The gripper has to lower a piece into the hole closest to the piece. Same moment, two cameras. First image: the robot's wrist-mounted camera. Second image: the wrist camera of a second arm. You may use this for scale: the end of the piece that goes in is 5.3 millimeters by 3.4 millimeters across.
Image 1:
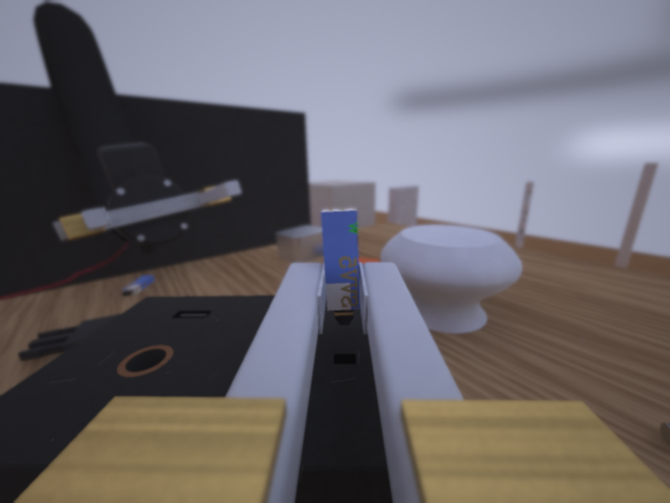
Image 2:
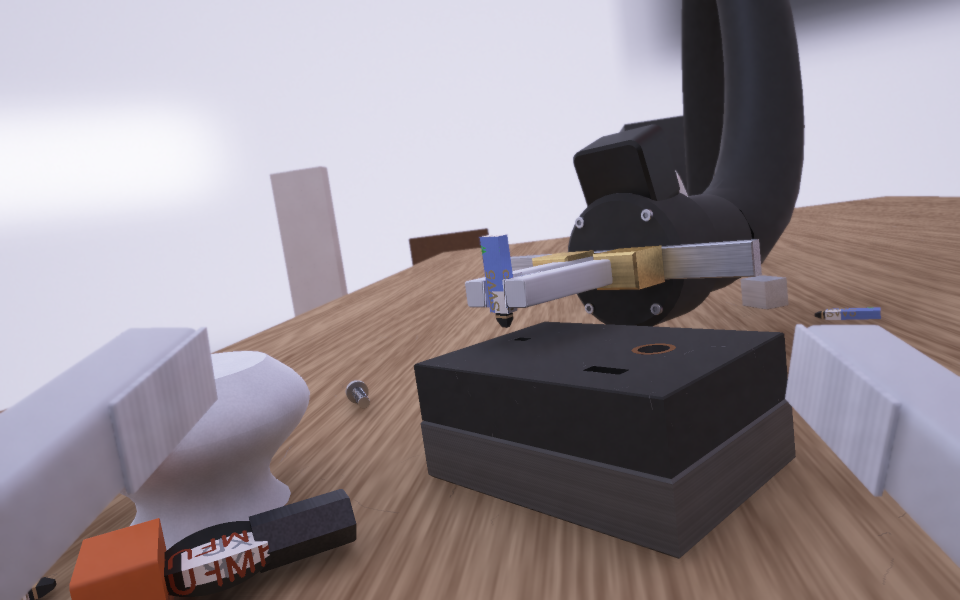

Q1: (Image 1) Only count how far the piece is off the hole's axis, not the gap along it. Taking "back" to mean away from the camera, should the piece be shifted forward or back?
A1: forward
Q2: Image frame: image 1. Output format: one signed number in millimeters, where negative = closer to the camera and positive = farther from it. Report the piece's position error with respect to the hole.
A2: 7.4
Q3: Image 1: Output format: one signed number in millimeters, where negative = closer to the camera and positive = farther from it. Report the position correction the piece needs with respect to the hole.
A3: -7.4
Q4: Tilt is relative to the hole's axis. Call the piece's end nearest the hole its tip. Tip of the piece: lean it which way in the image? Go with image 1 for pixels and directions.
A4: Left
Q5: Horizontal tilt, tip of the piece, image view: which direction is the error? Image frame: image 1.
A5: Right
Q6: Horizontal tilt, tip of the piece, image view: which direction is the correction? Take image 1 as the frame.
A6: Left
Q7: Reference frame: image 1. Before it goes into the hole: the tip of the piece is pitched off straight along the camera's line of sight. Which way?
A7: Toward the lens
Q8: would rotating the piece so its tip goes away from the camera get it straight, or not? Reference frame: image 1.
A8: yes
